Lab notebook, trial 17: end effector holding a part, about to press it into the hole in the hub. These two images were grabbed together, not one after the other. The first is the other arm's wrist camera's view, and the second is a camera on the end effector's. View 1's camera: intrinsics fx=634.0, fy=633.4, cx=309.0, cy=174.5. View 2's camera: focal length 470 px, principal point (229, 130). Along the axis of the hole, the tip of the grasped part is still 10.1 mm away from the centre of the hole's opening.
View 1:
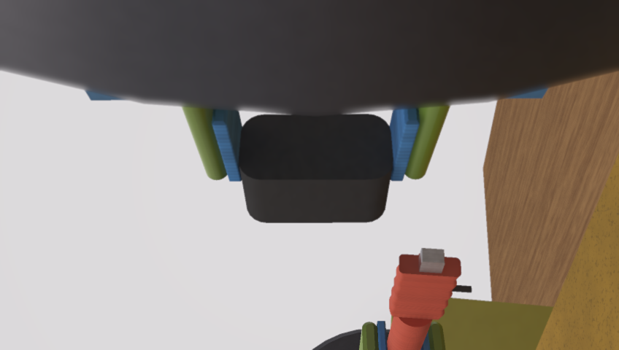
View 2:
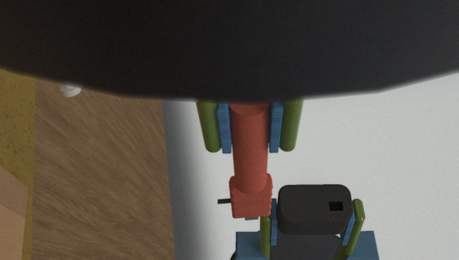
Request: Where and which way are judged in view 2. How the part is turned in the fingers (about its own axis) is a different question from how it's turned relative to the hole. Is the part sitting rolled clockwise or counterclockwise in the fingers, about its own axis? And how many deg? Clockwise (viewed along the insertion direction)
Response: 4° counterclockwise
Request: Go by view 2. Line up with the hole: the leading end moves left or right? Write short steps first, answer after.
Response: Leading end at (251, 215), hole at (336, 206)
Gap along the axis ≈ 10.1 mm
Pushed straight in, it lands at (251, 225)
Its miss has a component of 79.1 px left
Scale that way ≈ 2.71 px/mm
Offset = 79.1 / 2.71 = 29.2 mm
So: Right
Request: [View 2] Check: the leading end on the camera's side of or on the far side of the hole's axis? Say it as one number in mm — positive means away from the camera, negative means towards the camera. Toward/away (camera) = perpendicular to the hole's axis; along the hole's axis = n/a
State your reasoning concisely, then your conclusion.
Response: View 2: leading end at (251, 215), hole at (336, 206)
View 1: leading end at (433, 255), hole at (278, 200)
Let g be the gap along the axis, d the offset away from view 2's camera, and s the offset to the right in view 2
s ≈ -29.2 mm
In view 2 it looks -14.7 mm out along the axis: 0.4 g + 0.9 d + 0.18 s = -14.7
In view 1 it looks 14.5 mm out along the axis: 0.53 g - 0.84 d + 0.12 s = 14.5
Solving: g = 10.2 mm, d = -15.0 mm
So: -15.0
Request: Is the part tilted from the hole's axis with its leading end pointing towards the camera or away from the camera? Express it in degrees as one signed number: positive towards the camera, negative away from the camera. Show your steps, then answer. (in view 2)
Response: If it were straight, the part would be seen about 20° from end-on
It's seen about 20° from end-on
Its tail end leans 20 - 20 = 0°
So: 0
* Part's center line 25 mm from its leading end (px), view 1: (417, 303)
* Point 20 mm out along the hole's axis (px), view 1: (282, 246)
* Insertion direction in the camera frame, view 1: [-0.01, -0.56, -0.83]
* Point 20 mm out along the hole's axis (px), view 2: (344, 184)
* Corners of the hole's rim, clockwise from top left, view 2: (328, 201), (342, 201), (343, 210), (329, 210)
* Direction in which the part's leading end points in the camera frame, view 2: [0.05, 0.51, 0.86]
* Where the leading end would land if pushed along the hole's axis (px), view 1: (440, 231)
